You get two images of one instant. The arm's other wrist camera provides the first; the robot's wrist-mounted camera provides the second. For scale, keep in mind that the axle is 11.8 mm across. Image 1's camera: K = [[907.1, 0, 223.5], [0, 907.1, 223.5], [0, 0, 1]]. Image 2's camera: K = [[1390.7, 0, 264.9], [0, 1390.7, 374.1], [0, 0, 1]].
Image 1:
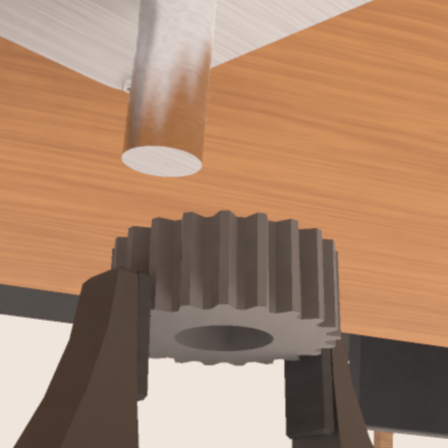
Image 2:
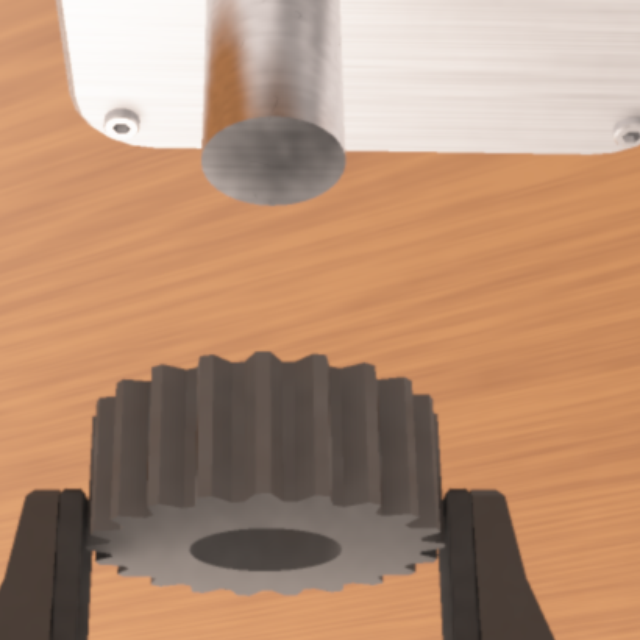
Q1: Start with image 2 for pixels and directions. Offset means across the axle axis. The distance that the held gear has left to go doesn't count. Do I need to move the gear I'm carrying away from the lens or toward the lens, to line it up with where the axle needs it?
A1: I need to move it toward the lens.

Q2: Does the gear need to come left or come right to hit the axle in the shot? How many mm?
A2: Right, 1 mm

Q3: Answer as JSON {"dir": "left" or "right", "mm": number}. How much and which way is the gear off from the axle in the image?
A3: {"dir": "left", "mm": 1}

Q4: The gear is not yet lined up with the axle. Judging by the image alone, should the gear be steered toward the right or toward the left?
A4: Toward the right

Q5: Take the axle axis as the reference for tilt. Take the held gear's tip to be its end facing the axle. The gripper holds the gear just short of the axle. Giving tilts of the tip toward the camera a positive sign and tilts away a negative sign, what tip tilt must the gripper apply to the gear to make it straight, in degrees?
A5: -5°

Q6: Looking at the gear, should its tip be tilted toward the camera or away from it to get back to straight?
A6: away

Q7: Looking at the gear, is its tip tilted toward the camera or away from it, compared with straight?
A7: toward
